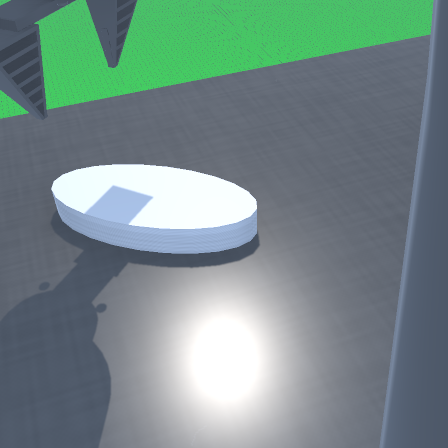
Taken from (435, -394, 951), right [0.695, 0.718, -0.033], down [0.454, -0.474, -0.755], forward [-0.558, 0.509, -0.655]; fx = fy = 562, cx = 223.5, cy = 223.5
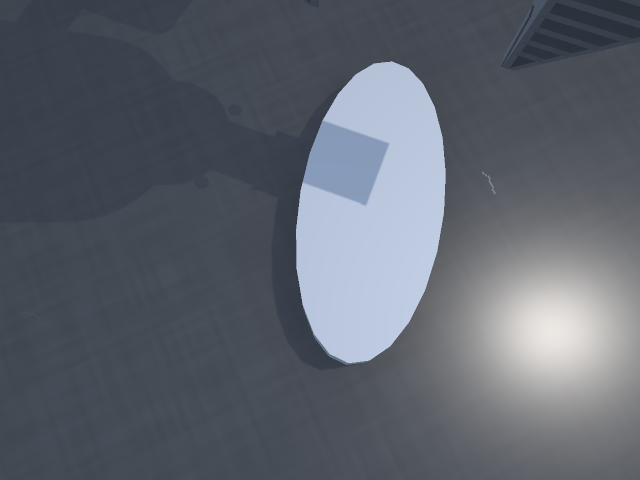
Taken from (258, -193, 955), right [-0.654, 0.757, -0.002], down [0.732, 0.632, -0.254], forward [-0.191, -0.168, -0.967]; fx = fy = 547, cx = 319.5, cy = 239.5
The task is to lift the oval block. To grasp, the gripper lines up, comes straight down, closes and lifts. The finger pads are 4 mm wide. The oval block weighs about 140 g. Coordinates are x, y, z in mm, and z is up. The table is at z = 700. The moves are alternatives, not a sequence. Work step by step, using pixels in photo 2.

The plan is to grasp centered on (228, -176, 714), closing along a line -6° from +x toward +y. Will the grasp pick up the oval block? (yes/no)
Open fingertips: (341, 410) and (448, 306)
Their height above the table: 14 mm
Way in: clear.
Between the pads: nothing. They close 3 mm to the side of it.
Answer: no

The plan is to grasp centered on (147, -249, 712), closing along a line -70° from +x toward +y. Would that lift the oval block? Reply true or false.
Open fingertips: (321, 107) and (448, 150)
Their height above the table: 12 mm
Way in: clear.
The fingers overlap it by 9 mm from their tips.
Width at the pads: 55 mm
Once gripped, the pads press on it about 15° from head-on.
Weight: about 140 g
Center of mass: (369, 208), 41 mm horizontally from the middle of where it's gripped
The pads can hold that.
Answer: true
